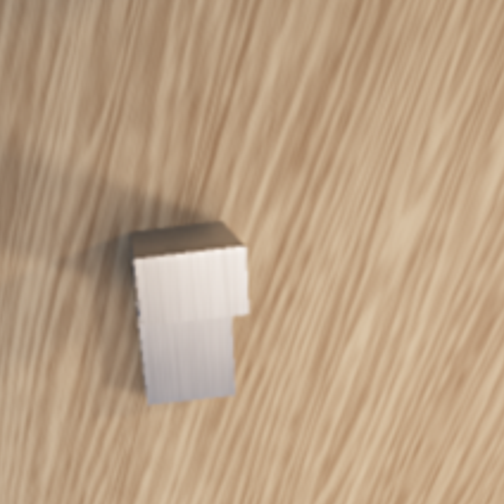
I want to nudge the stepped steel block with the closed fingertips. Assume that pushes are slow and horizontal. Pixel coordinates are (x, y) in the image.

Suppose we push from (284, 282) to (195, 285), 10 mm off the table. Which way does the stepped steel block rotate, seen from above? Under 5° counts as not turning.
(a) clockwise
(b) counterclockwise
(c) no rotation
c
